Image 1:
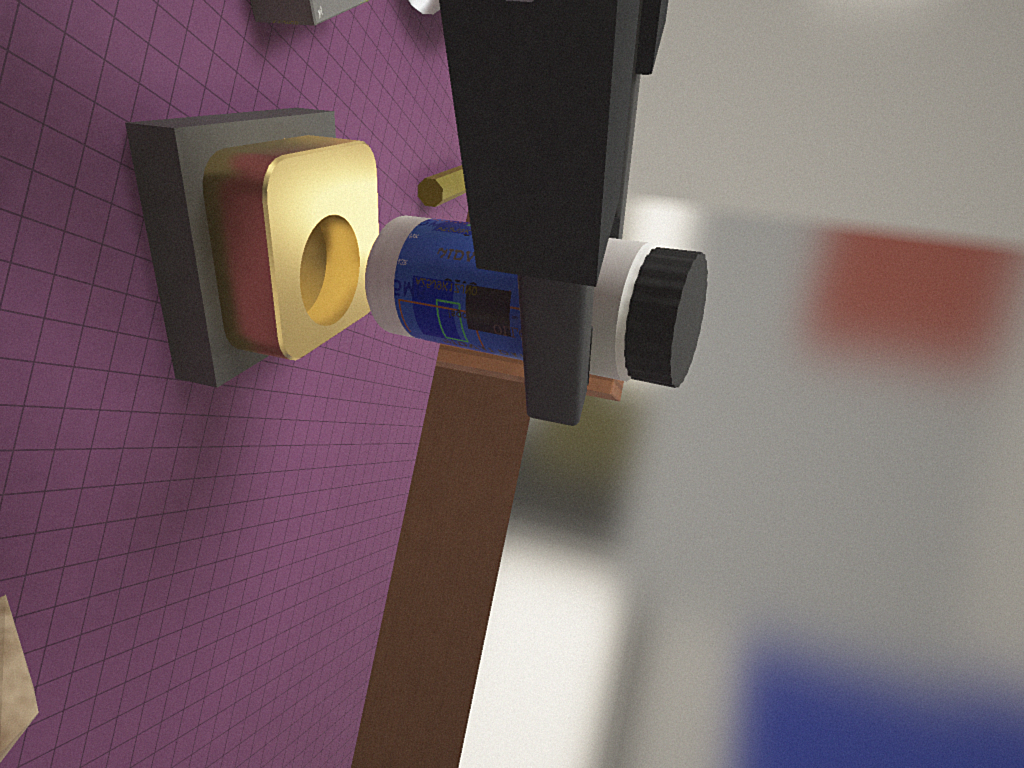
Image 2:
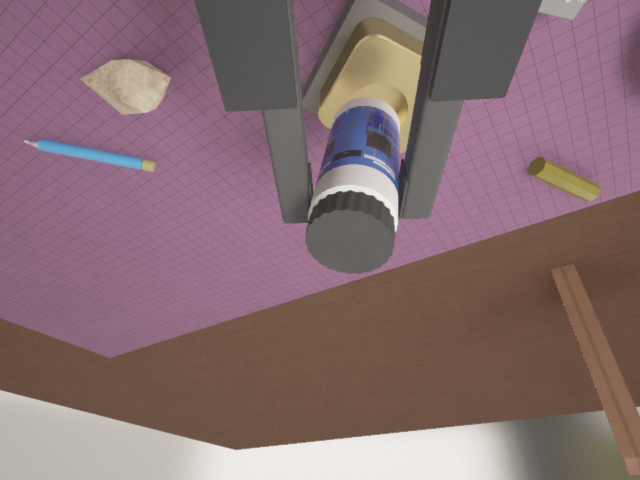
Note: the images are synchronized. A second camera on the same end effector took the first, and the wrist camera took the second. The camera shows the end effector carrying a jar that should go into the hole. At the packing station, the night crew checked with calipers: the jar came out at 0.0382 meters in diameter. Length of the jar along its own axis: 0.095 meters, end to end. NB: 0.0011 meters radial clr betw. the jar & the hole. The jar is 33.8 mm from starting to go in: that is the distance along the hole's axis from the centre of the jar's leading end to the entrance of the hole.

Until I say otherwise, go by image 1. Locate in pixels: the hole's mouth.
[332, 271]
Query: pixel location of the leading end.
[398, 275]
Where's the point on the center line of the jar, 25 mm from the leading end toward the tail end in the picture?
[464, 285]
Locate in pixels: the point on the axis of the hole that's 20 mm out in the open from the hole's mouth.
[381, 279]
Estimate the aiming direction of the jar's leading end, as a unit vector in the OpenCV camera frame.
[-0.89, -0.20, 0.42]
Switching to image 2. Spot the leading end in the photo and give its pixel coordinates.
[366, 127]
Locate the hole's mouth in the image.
[376, 112]
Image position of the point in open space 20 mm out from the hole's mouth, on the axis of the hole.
[378, 131]
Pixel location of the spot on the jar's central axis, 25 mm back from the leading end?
[362, 151]
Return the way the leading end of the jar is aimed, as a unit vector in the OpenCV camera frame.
[0.16, -0.70, 0.70]
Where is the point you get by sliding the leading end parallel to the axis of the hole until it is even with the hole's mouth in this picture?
[363, 93]
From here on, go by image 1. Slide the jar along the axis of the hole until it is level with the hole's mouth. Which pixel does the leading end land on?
[308, 260]
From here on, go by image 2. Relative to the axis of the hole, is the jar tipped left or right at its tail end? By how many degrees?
left, 6°
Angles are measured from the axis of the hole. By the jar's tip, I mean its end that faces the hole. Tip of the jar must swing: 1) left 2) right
1
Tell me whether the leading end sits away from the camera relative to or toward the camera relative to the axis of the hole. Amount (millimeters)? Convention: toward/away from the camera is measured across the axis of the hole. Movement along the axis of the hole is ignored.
toward, 14.7 mm
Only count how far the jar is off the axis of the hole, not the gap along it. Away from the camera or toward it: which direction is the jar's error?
Toward the camera.
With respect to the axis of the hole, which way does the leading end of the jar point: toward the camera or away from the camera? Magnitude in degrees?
away, 9°
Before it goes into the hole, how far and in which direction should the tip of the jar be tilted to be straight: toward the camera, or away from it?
9° toward the camera
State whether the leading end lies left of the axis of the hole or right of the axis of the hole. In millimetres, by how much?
left, 6.9 mm
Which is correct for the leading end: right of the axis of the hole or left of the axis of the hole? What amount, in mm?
left, 6.9 mm
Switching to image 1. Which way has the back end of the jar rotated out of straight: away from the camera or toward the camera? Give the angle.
Toward the camera, 11°
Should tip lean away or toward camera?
toward
